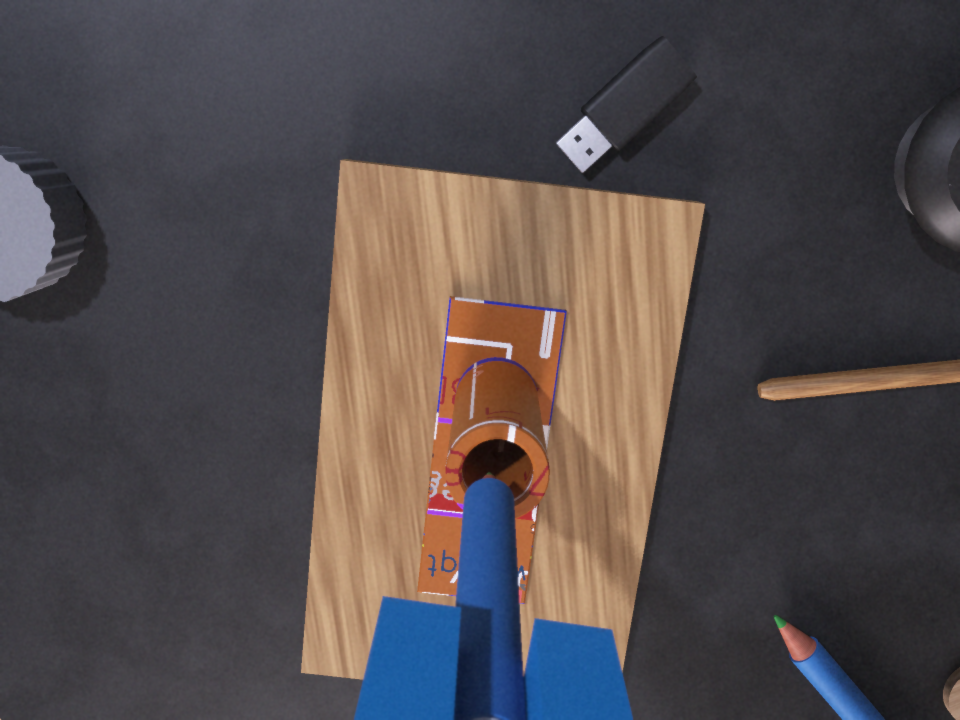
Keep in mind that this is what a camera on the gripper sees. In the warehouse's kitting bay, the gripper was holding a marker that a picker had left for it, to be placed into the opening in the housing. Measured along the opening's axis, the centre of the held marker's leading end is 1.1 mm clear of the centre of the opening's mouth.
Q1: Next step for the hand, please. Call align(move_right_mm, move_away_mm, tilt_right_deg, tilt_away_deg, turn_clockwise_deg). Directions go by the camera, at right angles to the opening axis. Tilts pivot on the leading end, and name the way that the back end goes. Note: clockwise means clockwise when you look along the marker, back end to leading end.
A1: align(2.0, 0.3, 0, 0, 0)
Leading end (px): [489, 474]
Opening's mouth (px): [497, 473]
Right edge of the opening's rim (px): [533, 473]
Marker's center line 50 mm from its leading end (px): [488, 568]
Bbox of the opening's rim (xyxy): [461, 440, 533, 507]
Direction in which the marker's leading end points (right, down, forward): [0.01, -0.26, 0.97]
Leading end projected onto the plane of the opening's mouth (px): [489, 473]
